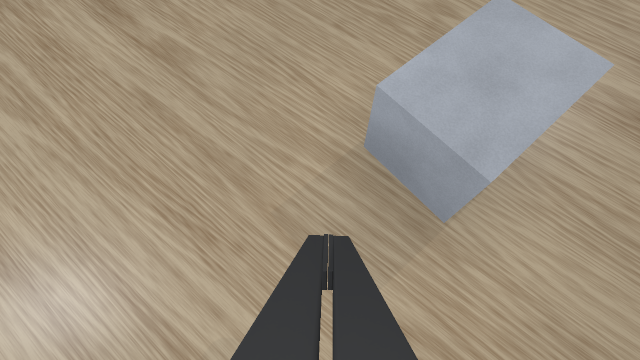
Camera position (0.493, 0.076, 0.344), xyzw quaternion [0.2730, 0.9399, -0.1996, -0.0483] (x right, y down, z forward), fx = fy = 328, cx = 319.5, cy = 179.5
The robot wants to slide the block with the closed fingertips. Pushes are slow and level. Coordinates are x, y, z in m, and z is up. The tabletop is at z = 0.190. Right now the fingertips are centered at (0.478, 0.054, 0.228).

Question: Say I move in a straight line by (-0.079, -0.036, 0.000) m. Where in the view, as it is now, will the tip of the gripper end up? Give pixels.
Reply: (435, 79)

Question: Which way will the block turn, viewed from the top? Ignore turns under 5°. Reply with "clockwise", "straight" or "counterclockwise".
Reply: clockwise
